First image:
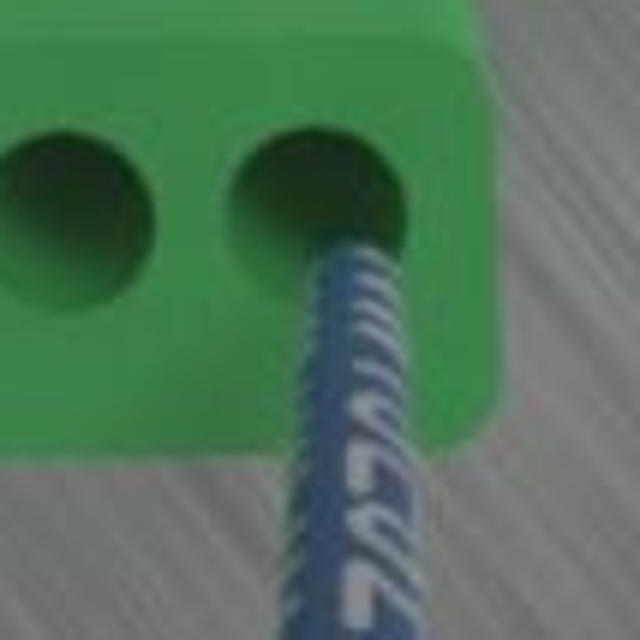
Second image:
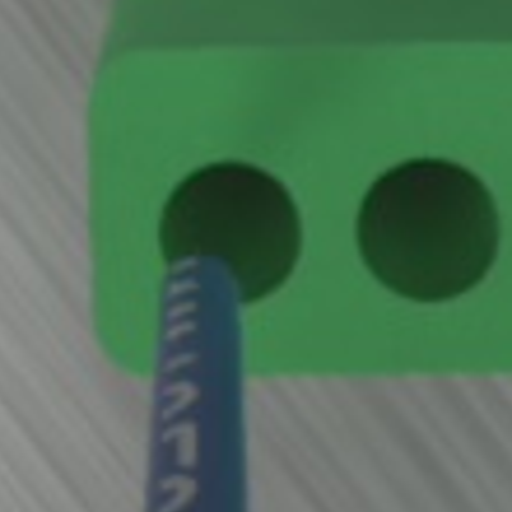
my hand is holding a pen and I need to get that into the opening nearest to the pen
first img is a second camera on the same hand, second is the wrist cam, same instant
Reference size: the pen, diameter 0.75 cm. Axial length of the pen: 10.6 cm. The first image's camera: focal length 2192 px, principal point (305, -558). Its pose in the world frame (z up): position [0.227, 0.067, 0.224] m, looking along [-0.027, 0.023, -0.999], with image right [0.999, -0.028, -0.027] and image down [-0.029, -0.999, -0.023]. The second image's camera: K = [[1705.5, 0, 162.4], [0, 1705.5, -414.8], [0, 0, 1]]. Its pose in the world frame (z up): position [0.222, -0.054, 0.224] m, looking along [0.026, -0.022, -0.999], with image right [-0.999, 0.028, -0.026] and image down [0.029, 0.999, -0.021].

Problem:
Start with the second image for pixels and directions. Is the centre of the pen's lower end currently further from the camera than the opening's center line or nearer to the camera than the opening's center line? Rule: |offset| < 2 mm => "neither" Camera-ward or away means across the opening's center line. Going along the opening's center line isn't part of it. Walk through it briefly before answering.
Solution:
The second image: leading end at (199, 250), opening at (230, 233)
The first image: leading end at (355, 242), opening at (316, 217)
Let g be the gap along the axis, d the offset away from the second image's camera, and s the offset to the right in the second image
s ≈ -3.1 mm
In the second image it looks 1.5 mm out along the axis: 0.34 g + 0.94 d + 0.02 s = 1.5
In the first image it looks 1.6 mm out along the axis: 0.32 g - 0.95 d + 0.07 s = 1.6
Solving: g = 5.1 mm, d = -0.2 mm
=> neither

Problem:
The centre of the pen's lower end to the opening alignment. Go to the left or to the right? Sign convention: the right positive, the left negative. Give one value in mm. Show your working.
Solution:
Leading end at (199, 250), opening at (230, 233)
Gap along the axis ≈ 5.3 mm
Pushed straight in, it lands at (199, 231)
Its miss has a component of 30.4 px to the left
Scale that way ≈ 9.77 px/mm
Offset = 30.4 / 9.77 = 3.1 mm
=> 3.1

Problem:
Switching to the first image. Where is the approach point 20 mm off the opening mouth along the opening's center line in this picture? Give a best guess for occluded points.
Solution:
(310, 311)

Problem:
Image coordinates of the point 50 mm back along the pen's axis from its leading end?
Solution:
(350, 555)

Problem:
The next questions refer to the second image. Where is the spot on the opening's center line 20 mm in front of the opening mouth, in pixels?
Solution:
(233, 312)

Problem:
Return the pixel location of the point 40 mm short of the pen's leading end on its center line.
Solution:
(197, 445)

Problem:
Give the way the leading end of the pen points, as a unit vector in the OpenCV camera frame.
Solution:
[0.03, 0.02, 1.00]

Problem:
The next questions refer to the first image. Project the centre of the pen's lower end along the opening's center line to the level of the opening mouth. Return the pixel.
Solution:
(355, 219)
